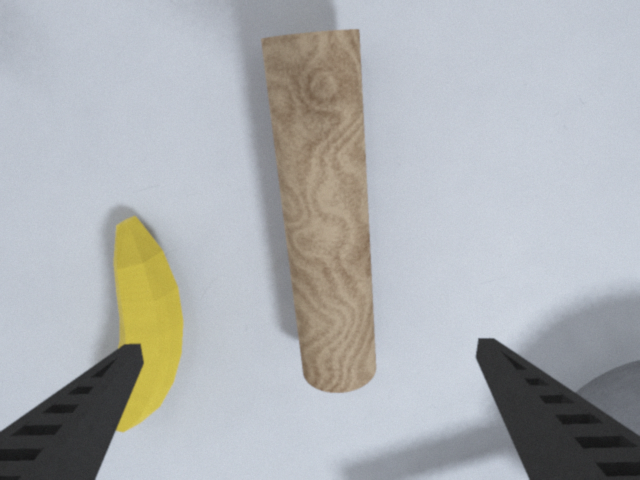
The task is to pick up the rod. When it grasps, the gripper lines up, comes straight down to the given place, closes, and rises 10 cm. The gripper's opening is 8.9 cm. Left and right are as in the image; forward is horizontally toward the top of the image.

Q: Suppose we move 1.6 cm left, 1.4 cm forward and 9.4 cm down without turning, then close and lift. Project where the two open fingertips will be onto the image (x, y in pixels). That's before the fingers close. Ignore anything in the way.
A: [172, 198] and [373, 197]

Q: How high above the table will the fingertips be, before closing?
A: 1.8 cm

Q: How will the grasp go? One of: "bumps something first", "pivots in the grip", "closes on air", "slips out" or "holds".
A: holds

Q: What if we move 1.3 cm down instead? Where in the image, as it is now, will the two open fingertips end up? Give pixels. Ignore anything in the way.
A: [157, 326] and [461, 321]

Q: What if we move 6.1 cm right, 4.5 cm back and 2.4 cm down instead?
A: [358, 414] and [606, 409]

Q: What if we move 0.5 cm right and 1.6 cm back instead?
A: [169, 400] and [487, 393]

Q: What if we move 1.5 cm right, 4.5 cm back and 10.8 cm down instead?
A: [253, 298] and [423, 296]
